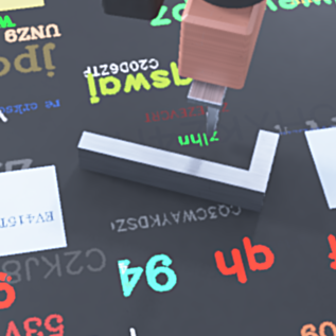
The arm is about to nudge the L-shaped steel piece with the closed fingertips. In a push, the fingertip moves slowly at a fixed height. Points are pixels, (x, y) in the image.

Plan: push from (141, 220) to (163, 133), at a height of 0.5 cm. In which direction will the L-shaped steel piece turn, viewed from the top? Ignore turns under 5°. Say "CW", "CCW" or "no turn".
CW
